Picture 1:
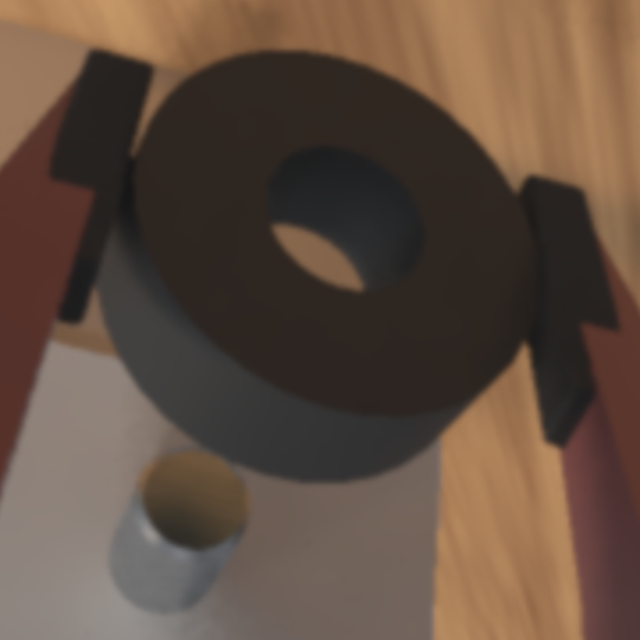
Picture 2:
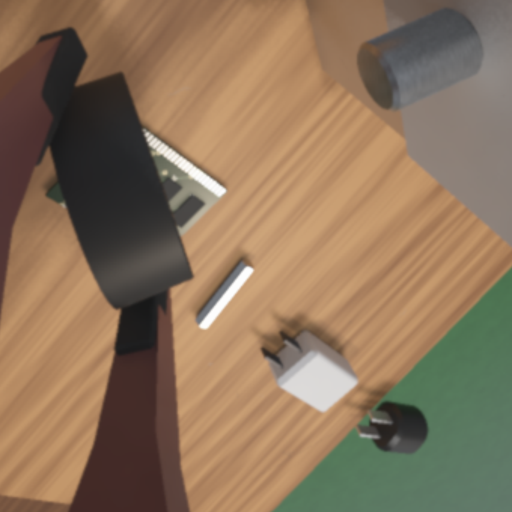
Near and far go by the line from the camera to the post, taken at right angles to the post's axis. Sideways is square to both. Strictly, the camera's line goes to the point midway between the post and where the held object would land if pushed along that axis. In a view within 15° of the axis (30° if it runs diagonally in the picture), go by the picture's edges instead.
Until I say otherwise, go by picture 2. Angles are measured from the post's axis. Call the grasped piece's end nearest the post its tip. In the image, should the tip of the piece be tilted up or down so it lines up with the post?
up

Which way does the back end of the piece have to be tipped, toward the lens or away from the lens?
Away from the lens

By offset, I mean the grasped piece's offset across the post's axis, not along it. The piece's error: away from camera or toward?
Away from the camera.

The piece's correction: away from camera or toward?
Toward the camera.

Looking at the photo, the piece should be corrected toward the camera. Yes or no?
Yes
